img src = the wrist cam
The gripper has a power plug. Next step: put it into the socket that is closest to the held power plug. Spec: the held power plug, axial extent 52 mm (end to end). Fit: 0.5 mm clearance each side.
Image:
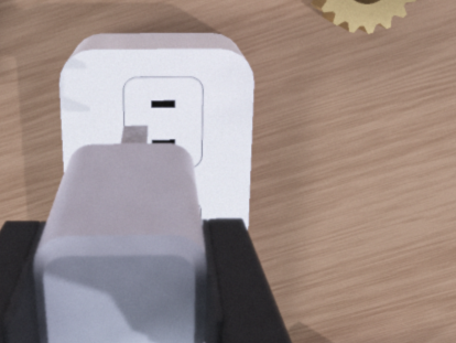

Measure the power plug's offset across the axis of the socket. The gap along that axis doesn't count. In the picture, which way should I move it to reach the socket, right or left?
right
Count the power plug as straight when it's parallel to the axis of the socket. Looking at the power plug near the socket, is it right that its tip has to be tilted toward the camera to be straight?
No
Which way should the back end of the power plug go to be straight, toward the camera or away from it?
Toward the camera, by 2.7°.
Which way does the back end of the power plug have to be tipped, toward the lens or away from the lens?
Toward the lens
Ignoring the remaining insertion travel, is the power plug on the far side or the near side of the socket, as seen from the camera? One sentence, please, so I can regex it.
It is on the near side.
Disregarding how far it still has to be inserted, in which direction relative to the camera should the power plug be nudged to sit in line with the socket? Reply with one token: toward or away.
away
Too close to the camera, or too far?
Too close.
